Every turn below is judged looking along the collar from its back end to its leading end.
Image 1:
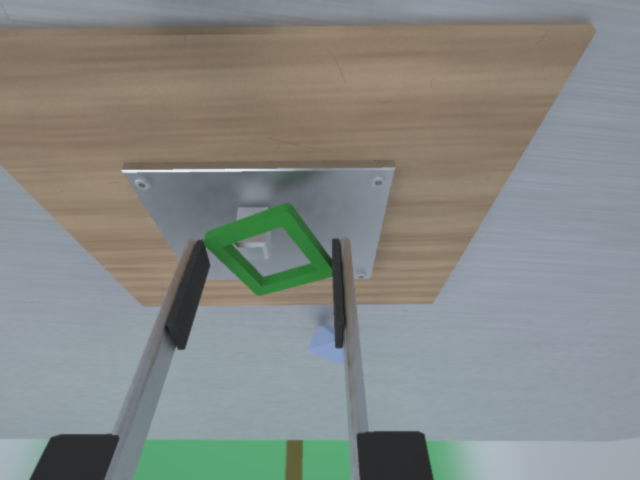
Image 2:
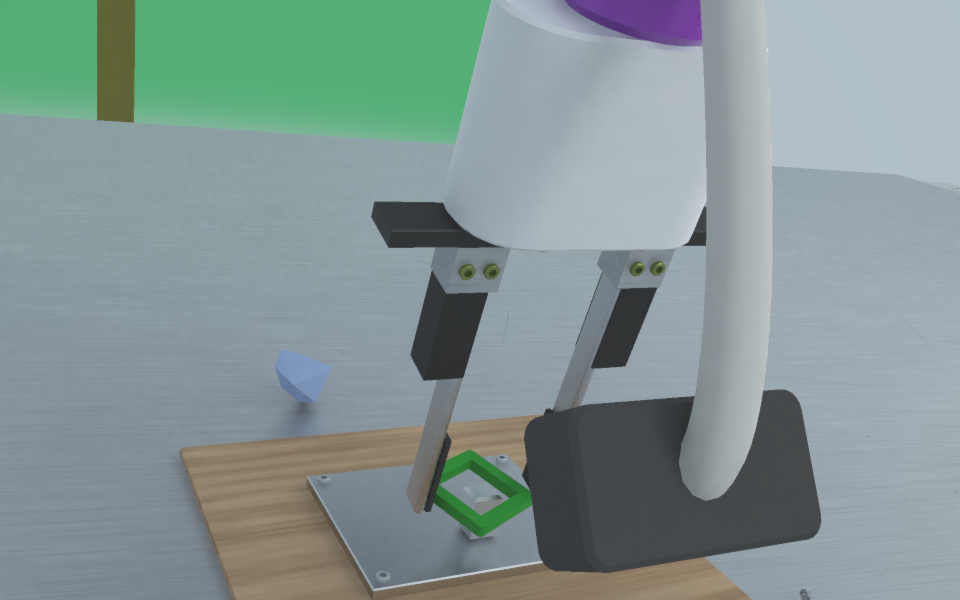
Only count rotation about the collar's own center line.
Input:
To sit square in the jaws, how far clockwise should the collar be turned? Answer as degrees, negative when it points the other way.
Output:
27
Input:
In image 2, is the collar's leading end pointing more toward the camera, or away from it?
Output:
Away
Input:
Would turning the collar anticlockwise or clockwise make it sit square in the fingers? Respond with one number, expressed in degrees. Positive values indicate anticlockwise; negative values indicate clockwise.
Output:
-27
